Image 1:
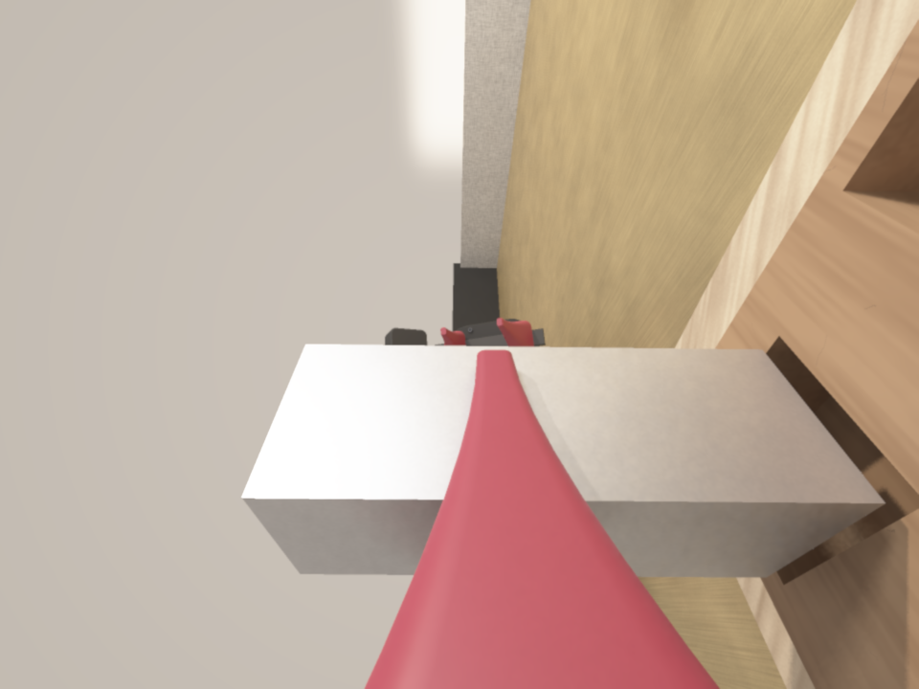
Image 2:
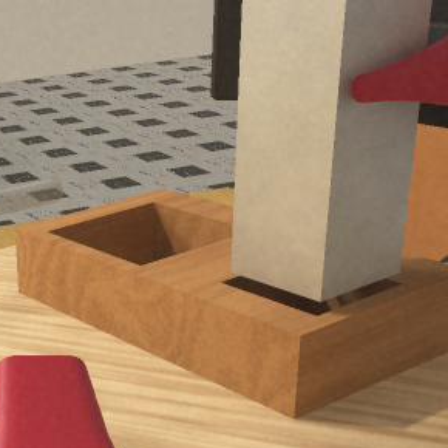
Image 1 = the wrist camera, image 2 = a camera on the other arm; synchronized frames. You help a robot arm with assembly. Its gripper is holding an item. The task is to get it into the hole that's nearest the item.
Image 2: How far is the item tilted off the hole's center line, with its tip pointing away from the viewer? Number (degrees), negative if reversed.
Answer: 0

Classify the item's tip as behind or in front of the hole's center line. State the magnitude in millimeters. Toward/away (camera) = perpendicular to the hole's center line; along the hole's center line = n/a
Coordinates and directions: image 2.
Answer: in front, 0.2 mm

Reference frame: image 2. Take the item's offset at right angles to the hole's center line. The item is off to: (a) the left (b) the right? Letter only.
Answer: b

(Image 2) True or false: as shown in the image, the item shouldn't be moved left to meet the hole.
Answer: False
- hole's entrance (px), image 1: (781, 459)
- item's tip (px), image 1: (764, 462)
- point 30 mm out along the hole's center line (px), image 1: (646, 457)
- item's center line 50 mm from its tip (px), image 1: (538, 460)
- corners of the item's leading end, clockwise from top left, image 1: (762, 349), (885, 503), (766, 577), (696, 439)
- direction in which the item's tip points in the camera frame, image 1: [1.00, 0.01, 0.01]
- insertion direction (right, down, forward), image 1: [1.00, 0.01, 0.01]
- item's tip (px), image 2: (313, 272)
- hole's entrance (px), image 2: (309, 283)
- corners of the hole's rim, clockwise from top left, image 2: (220, 282), (303, 254), (403, 283), (317, 316)
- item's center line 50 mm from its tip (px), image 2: (326, 111)
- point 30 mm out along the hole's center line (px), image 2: (317, 190)
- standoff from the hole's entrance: 3.6 mm
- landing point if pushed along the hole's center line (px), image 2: (312, 283)
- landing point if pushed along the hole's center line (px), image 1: (780, 462)
